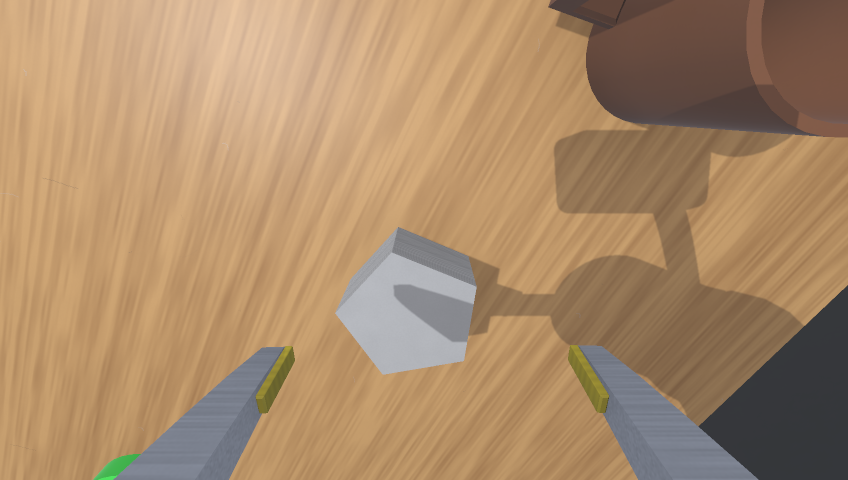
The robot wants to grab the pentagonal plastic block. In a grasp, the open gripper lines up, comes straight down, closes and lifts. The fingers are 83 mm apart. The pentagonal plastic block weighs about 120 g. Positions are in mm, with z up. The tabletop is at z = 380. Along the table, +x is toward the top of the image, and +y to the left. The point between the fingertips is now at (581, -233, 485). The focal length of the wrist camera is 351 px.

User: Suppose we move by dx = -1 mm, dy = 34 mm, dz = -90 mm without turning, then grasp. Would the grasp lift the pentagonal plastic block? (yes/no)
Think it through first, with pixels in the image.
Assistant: Open fingertips: (291, 245) and (443, 244)
Their height above the table: 15 mm
Way in: clear.
The fingers overlap it by 24 mm from their tips.
They only catch its edge, so the first finger pushes it aside.
Answer: no

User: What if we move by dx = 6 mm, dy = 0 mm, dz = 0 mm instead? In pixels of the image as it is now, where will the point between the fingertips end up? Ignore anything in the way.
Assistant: (430, 335)

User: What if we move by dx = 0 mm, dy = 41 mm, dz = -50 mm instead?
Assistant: (336, 277)

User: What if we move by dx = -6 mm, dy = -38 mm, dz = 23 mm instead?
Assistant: (586, 434)
